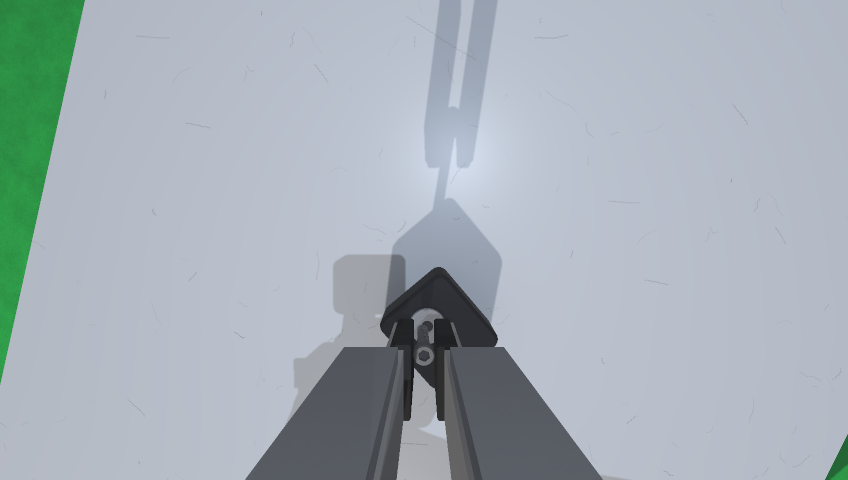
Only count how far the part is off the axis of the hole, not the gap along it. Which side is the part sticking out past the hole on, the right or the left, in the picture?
left

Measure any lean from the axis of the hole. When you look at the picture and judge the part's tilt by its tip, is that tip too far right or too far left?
The tip is too far left.

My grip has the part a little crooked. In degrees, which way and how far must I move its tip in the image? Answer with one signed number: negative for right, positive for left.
-2°

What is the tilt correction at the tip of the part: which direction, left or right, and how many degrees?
Right, 2°
